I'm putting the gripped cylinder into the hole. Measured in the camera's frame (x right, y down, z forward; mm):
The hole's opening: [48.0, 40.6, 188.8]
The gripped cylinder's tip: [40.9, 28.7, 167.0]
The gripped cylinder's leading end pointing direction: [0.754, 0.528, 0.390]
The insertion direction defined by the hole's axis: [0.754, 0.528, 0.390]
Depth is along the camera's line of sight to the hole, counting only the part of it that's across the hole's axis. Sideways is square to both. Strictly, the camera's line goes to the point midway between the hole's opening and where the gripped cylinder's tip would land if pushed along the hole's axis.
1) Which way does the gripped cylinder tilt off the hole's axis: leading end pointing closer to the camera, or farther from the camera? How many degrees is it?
0°
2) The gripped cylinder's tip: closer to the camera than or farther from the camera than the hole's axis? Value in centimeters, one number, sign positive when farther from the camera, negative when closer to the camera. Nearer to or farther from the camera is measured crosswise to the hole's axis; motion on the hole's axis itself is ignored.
-1.53
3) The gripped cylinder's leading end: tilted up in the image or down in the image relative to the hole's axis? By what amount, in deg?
0°
